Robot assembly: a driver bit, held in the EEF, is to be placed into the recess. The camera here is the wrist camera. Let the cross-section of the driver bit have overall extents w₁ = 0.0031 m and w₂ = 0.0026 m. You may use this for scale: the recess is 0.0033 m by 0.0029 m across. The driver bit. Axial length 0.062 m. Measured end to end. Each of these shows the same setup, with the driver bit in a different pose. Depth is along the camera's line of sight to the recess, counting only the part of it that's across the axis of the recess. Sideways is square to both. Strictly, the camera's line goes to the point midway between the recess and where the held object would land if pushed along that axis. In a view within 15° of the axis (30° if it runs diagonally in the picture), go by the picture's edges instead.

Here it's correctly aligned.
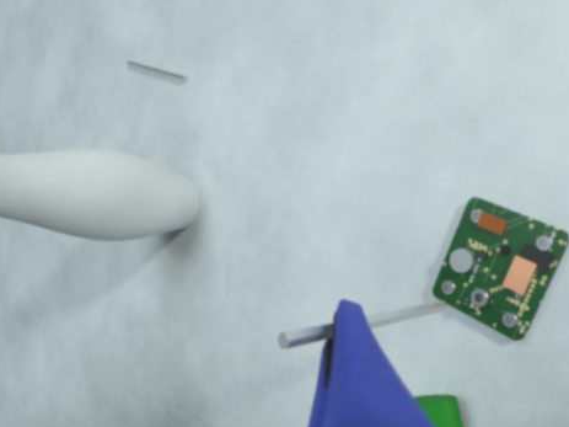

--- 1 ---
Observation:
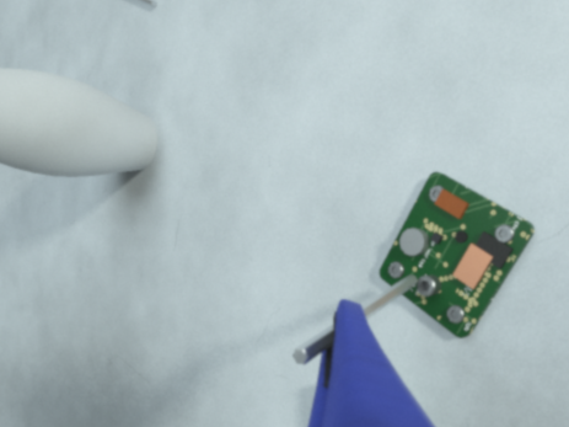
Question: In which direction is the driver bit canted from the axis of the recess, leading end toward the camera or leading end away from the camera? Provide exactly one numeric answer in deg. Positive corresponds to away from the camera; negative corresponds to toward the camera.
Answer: 10
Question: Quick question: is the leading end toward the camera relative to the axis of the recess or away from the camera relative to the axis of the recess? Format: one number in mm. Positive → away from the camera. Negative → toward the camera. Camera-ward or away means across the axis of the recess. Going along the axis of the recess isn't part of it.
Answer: 2.3
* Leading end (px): (412, 279)

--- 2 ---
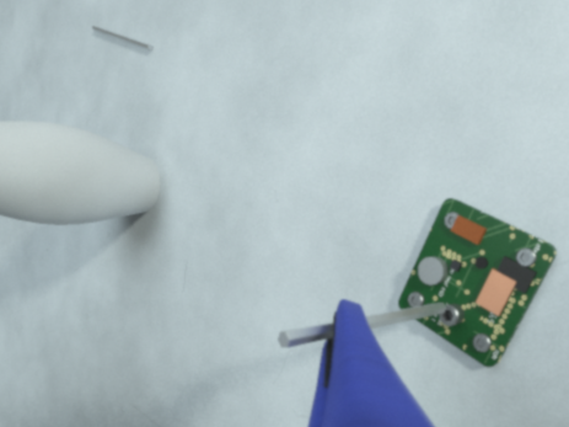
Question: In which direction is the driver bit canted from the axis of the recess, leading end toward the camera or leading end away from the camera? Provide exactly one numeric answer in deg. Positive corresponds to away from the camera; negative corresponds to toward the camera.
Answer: 1
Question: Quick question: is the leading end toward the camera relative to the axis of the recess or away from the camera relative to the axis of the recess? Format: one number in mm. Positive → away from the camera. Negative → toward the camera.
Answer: 0.2
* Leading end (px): (441, 307)

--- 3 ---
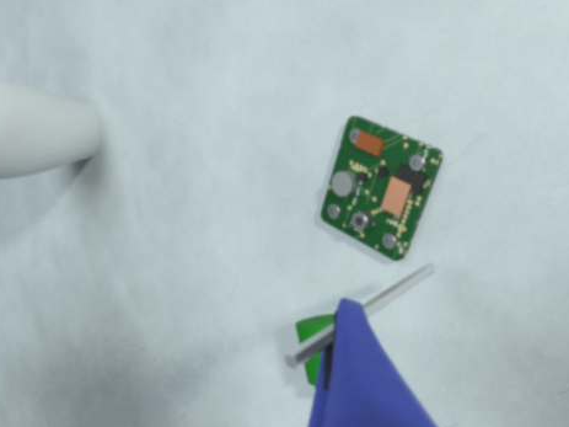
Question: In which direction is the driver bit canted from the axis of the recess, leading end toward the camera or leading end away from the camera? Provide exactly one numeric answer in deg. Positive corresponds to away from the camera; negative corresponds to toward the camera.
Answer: 2
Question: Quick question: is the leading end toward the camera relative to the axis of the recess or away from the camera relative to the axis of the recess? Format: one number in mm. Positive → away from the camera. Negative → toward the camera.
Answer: -20.3
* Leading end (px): (430, 267)

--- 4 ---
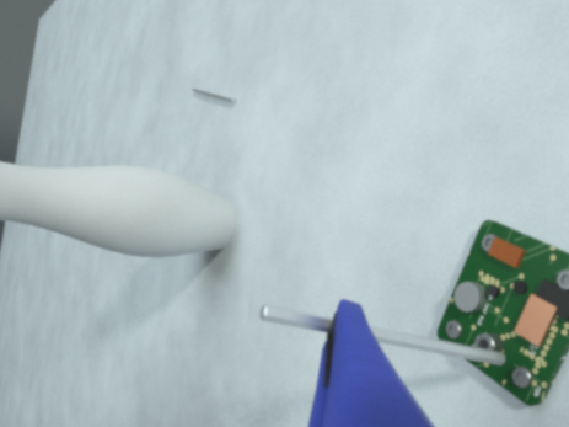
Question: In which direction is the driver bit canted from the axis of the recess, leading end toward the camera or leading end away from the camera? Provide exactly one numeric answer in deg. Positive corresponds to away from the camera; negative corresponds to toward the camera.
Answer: -8
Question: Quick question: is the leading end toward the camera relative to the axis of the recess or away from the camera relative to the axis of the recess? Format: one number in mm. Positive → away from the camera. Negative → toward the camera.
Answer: -5.0
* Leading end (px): (501, 358)

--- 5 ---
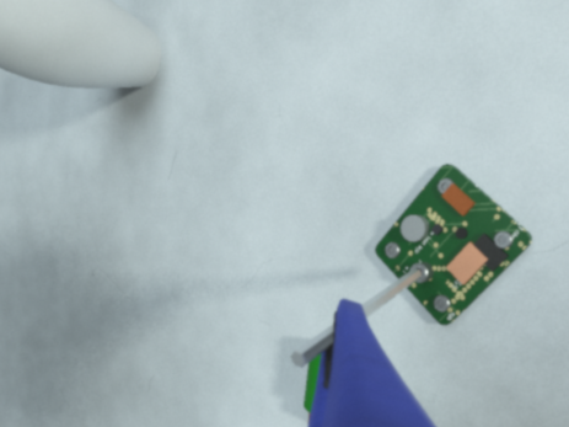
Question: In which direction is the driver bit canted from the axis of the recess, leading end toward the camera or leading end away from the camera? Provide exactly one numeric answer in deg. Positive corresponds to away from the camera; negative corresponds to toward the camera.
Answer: 5
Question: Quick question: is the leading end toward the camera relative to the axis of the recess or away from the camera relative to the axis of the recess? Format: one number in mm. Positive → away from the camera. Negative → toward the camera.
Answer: -2.8
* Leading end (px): (416, 273)

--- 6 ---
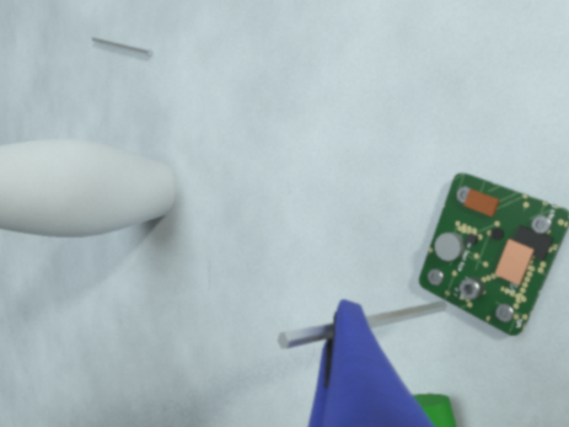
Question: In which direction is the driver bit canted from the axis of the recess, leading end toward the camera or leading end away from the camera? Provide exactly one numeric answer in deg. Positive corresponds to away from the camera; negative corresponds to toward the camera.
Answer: 4
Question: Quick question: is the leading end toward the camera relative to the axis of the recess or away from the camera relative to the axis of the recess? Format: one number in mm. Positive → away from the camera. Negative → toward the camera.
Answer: 5.5
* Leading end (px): (442, 305)

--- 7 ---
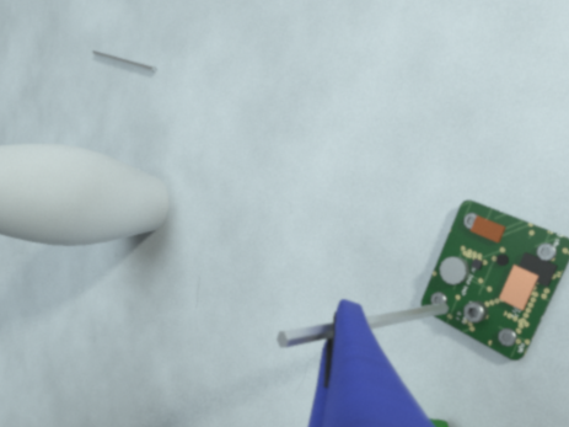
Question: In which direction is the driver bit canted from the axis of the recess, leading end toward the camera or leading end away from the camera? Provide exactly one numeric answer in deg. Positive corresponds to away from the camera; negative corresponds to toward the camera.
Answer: -2
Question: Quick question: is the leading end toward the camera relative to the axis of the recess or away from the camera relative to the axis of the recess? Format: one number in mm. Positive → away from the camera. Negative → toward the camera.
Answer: 3.6
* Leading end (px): (443, 308)
